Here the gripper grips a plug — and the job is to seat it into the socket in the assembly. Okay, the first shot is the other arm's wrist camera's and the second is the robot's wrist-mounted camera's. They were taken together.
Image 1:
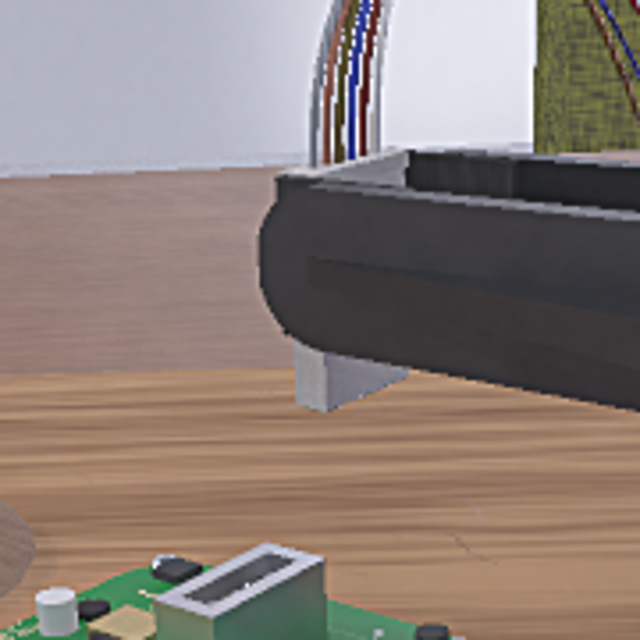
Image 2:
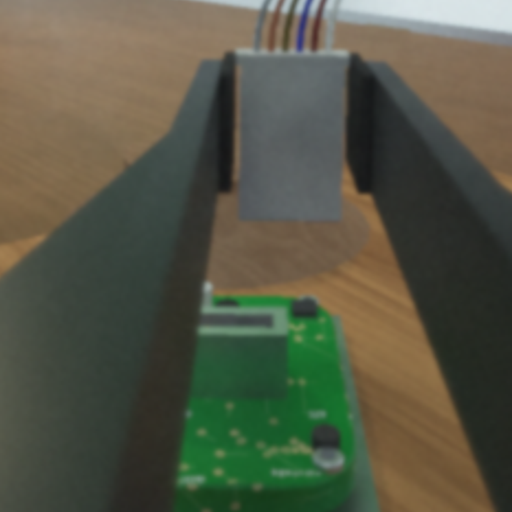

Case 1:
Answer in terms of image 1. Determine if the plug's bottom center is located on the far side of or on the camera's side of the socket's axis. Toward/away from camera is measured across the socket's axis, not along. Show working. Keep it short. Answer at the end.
Image 1: bottom at (353, 392), socket at (240, 578)
Image 2: bottom at (289, 216), socket at (226, 320)
Let g be the gap along the axis, d the offset away from image 1's camera, and s the offset to the right in image 1
s ≈ 16.7 mm
In image 1 it looks 23.6 mm out along the axis: 0.92 g + 0.4 d - 0.02 s = 23.6
In image 2 it looks 11.0 mm across the axis (right is positive): 0.78 d + 0.62 s = 11.0
Solving: g = 25.7 mm, d = 0.8 mm
Answer: far side
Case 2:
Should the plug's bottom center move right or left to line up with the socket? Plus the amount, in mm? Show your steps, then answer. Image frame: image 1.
Bottom at (353, 392), socket at (240, 578)
Gap along the axis ≈ 25.6 mm
Pushed straight in, it lands at (360, 569)
Its miss has a component of 119.6 px right
Scale that way ≈ 7.14 px/mm
Offset = 119.6 / 7.14 = 16.8 mm
Answer: left, 16.8 mm
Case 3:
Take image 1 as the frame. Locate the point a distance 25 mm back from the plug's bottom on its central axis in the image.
(346, 200)
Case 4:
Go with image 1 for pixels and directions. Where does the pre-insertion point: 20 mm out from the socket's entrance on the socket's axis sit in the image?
(230, 441)
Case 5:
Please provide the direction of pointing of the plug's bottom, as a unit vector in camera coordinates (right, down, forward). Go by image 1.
[0.03, 0.89, 0.45]
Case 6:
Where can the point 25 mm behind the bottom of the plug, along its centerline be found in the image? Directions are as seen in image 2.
(291, 78)
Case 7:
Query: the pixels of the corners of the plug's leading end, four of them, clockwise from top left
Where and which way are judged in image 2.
(239, 211), (338, 212), (341, 222), (238, 221)
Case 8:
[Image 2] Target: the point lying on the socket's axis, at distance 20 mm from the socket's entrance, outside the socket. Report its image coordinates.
(227, 221)
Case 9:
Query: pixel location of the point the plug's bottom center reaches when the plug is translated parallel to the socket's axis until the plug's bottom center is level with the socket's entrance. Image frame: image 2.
(286, 353)
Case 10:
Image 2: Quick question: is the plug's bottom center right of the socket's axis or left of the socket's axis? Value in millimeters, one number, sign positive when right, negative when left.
11.5
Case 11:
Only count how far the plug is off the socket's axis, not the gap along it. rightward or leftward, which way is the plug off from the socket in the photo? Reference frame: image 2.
rightward
